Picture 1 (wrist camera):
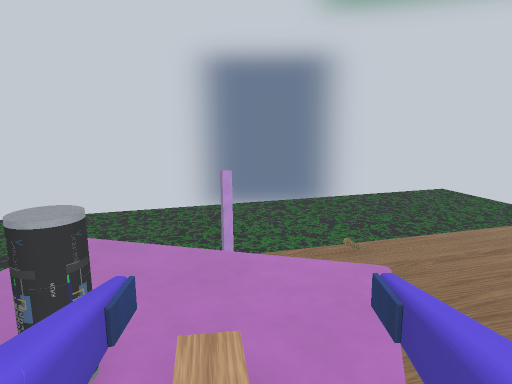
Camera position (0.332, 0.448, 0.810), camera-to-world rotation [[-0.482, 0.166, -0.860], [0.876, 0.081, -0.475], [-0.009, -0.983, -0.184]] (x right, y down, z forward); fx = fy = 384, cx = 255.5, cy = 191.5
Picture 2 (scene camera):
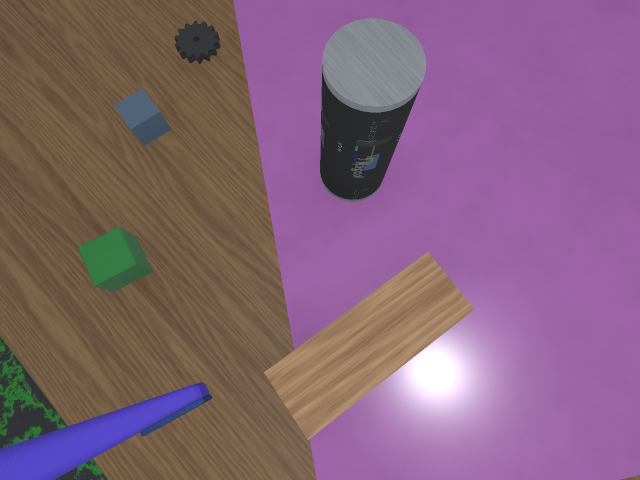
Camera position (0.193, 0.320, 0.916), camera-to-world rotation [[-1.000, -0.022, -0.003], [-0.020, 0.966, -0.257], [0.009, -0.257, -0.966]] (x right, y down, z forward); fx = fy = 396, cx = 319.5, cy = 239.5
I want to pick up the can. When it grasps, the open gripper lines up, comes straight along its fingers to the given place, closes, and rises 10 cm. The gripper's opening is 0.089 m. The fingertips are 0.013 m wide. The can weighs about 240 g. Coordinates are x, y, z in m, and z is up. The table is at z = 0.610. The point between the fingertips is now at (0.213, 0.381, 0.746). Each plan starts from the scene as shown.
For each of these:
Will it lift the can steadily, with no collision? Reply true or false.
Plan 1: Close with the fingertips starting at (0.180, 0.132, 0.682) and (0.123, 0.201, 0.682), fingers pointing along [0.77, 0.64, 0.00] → false
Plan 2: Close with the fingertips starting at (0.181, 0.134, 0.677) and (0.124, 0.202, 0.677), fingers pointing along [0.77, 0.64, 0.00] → false
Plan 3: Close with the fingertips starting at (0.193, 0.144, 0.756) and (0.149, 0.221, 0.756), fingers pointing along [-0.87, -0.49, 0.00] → false
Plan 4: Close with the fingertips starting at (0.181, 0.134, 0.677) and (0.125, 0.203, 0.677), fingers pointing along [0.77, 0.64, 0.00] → false
